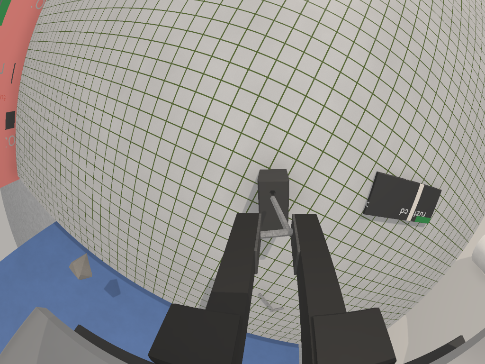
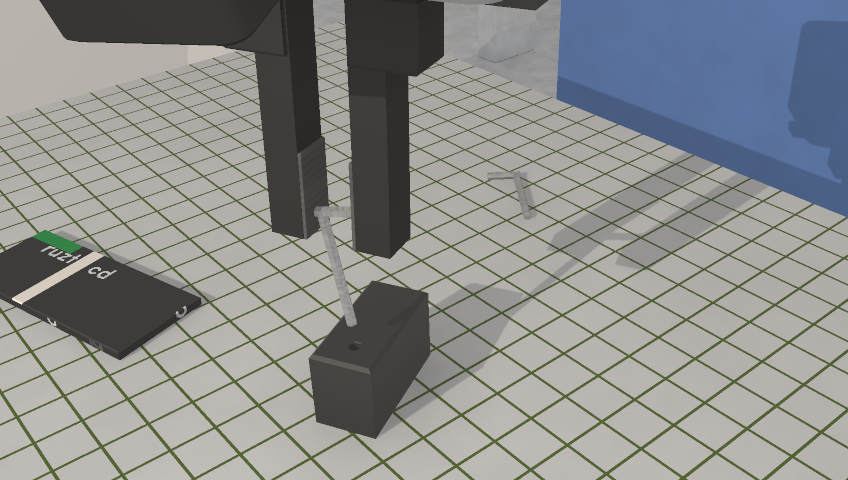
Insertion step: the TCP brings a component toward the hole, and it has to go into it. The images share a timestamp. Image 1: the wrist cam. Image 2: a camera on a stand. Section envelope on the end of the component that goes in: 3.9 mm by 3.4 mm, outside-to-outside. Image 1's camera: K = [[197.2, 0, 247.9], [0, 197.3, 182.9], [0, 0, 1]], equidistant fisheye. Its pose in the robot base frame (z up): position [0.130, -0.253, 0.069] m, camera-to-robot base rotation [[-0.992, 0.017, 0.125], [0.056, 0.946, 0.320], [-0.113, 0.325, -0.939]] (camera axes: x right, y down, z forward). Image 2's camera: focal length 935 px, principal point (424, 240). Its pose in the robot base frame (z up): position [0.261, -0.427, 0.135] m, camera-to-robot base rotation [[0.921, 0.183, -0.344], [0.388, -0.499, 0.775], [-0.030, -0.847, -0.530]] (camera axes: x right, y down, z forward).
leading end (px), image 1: (272, 198)
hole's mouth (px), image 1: (272, 193)
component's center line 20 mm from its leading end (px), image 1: (278, 211)
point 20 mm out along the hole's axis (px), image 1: (272, 204)
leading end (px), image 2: (352, 324)
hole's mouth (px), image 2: (354, 345)
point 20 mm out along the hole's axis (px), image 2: (350, 300)
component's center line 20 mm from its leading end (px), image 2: (338, 274)
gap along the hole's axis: 9.8 mm
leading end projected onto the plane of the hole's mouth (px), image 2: (354, 346)
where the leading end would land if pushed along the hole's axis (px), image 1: (272, 193)
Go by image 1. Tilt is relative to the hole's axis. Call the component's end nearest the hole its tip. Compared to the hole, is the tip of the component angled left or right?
Left.
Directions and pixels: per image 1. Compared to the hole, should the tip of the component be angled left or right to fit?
Right.
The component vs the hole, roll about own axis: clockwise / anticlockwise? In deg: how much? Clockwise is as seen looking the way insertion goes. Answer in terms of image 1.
Hard to tell from this view: somewhere between 12 degrees clockwise and 17 degrees anticlockwise. I'd look again from closer, or from another side.
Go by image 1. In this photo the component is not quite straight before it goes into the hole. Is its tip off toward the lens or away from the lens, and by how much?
Toward the lens, 2°
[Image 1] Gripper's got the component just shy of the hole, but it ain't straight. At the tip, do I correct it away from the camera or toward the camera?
Away
